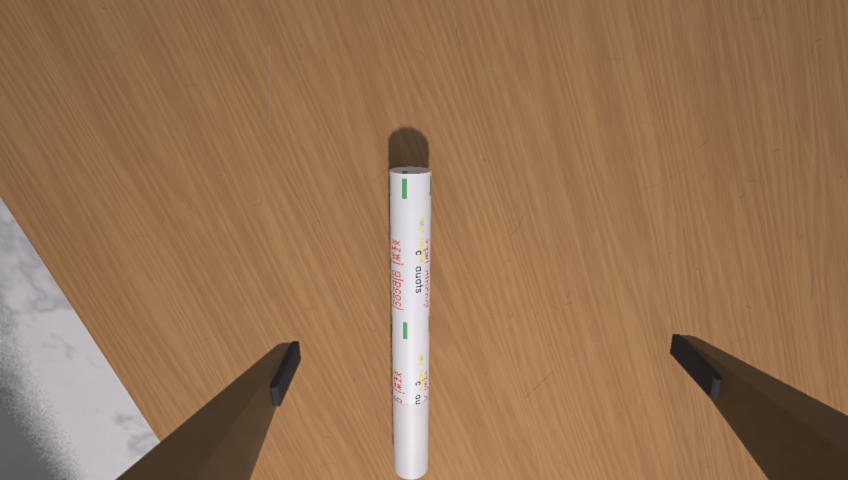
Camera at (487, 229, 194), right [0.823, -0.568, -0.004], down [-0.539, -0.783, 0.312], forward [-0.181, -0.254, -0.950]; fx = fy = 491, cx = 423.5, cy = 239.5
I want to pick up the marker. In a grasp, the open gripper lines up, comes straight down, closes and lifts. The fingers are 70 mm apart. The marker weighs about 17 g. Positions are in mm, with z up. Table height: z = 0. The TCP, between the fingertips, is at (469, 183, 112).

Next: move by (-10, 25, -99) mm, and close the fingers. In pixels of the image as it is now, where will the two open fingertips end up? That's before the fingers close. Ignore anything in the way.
(301, 174) and (488, 170)

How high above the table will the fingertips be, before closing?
13 mm

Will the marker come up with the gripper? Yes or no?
No

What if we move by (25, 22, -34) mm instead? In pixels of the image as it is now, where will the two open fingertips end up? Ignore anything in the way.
(358, 155) and (657, 148)

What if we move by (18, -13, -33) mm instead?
(417, 282) and (693, 277)

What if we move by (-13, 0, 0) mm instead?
(246, 384) and (606, 378)
